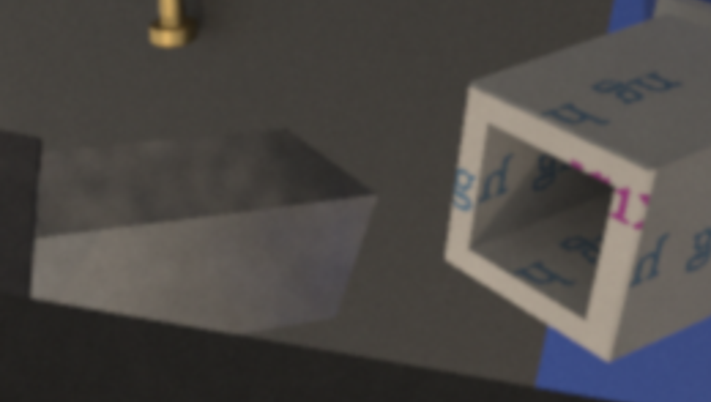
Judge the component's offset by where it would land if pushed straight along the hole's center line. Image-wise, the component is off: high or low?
High
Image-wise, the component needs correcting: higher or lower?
Lower
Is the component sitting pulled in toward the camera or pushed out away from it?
Pushed out away from the camera, 12.5 mm.
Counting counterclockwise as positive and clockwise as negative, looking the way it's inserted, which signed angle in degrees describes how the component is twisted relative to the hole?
-4°
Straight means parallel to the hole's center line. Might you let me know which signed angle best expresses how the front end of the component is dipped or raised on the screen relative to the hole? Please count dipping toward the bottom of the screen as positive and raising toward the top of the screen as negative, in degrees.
+10°
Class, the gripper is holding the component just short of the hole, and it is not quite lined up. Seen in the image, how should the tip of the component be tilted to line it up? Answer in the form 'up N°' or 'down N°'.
up 10°
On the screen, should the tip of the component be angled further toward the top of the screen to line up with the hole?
Yes
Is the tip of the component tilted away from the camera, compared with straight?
Yes
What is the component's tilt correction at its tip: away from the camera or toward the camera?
The tip needs 8° toward the camera.
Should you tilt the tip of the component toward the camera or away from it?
toward
